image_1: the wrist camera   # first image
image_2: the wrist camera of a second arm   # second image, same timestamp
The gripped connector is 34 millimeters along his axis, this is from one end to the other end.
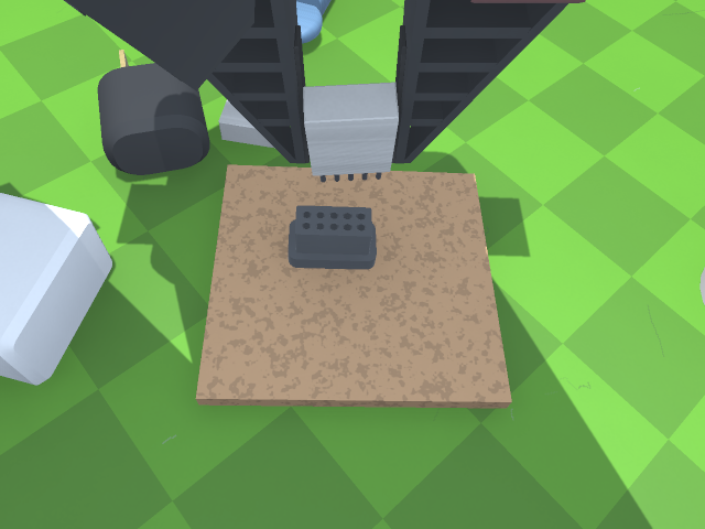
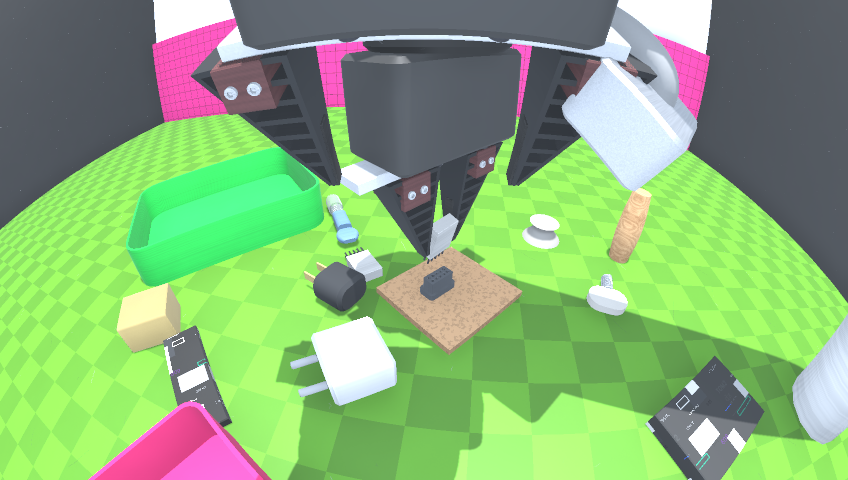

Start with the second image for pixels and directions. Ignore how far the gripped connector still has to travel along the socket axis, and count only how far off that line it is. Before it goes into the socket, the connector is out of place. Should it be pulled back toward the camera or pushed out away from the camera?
Pulled back
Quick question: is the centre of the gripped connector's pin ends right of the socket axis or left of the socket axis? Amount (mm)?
4 mm left
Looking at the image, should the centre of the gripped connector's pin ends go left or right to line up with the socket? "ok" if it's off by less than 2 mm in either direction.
Right
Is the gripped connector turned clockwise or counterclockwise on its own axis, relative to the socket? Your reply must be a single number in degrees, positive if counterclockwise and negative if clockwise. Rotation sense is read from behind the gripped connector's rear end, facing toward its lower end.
3
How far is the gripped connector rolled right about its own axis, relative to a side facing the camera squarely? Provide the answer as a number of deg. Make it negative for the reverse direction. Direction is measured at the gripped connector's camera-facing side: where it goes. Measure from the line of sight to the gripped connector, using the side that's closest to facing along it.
-30
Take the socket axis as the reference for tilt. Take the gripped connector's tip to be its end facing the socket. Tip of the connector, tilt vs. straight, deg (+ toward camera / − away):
-15°
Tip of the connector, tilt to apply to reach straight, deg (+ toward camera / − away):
15°
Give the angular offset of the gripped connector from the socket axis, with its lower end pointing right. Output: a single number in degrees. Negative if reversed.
-10
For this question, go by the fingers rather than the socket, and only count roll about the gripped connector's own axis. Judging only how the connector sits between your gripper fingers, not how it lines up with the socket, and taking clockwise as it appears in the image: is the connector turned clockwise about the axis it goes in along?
No
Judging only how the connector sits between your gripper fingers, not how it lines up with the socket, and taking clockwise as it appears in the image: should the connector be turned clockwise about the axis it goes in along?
Yes
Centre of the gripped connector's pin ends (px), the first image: x=350, y=172
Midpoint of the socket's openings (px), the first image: x=334, y=220
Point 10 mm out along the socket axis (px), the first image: x=335, y=196
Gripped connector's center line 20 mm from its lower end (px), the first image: x=350, y=135
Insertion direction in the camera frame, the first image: [-0.07, 0.53, 0.85]
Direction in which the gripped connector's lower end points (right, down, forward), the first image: [0.00, 0.25, 0.97]
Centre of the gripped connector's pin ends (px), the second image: x=433, y=256
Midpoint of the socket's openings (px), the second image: x=438, y=274
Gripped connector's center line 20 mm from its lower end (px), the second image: x=439, y=237
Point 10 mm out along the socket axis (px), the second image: x=439, y=263
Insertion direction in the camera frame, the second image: [-0.03, 0.82, 0.57]
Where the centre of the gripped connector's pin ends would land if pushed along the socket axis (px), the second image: x=432, y=265
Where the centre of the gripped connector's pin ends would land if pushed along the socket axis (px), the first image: x=348, y=192
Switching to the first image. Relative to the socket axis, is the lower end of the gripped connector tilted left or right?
Right
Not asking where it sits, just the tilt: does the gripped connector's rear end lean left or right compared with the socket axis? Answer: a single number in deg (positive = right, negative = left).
-3
